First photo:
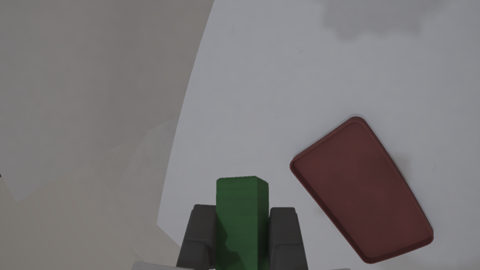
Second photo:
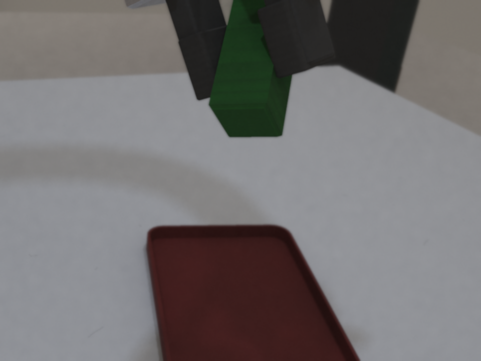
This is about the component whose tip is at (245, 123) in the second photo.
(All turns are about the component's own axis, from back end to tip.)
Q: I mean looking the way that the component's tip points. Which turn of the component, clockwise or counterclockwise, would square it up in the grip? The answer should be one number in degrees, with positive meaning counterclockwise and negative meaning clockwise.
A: -20

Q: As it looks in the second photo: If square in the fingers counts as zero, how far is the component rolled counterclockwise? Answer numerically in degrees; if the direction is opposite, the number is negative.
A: -20

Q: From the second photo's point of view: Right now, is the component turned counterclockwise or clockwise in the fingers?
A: Clockwise

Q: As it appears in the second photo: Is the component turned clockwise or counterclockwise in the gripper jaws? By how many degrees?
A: Clockwise, 20°
